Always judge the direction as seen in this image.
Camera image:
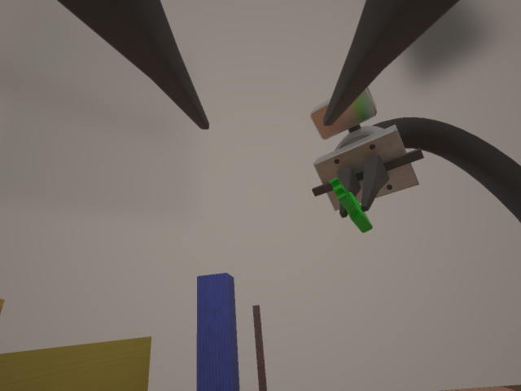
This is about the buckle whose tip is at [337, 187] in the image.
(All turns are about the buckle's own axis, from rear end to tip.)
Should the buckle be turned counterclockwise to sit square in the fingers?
no
